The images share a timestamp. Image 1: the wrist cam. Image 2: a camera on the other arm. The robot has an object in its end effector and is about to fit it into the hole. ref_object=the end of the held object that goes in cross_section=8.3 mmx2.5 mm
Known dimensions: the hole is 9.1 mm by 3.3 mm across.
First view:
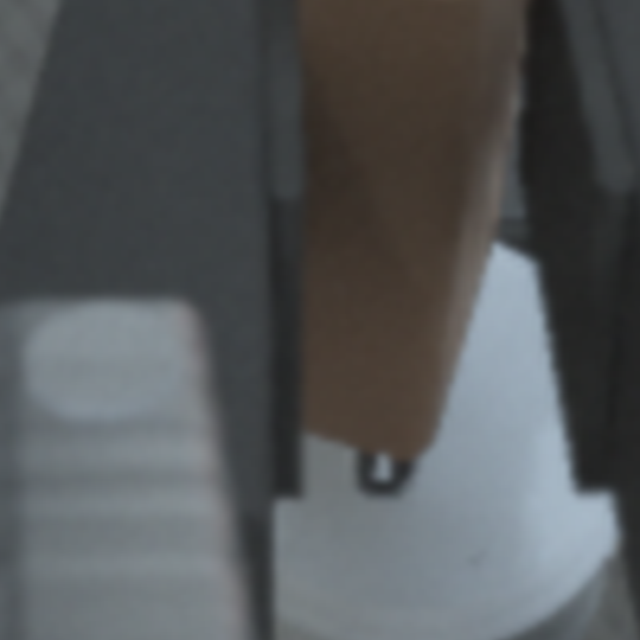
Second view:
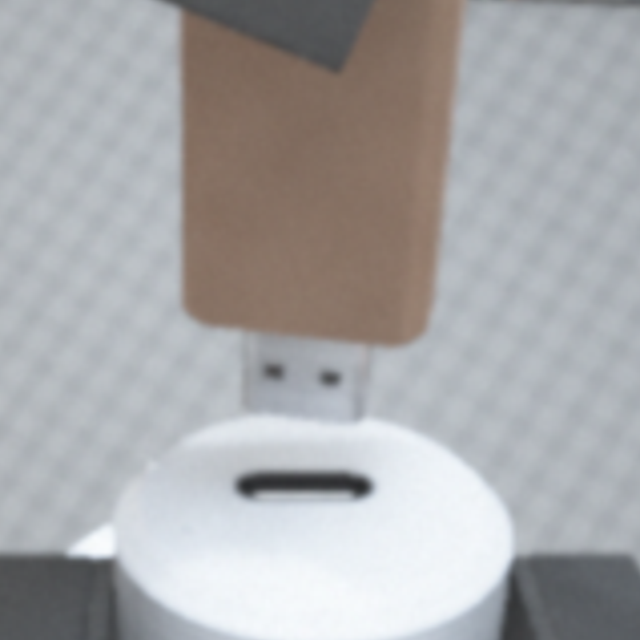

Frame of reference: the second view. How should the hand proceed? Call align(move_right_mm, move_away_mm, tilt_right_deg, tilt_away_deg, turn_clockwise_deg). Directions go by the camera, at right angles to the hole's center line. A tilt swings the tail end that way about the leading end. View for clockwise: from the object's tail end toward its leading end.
align(0.3, 0.2, 0, 0, -14)
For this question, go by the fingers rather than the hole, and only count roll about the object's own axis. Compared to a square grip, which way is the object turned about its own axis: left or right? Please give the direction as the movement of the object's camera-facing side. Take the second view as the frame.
left
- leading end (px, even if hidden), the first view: x=390, y=382
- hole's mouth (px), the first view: x=384, y=419
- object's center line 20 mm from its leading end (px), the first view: x=406, y=203
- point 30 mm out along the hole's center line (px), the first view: x=408, y=154
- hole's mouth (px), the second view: x=304, y=486
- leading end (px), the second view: x=303, y=412
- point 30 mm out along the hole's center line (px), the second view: x=325, y=19
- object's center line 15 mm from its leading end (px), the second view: x=314, y=186
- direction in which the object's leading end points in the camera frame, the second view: [0.00, 0.80, 0.60]
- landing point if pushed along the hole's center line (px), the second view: x=300, y=487
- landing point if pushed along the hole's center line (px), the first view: x=386, y=424
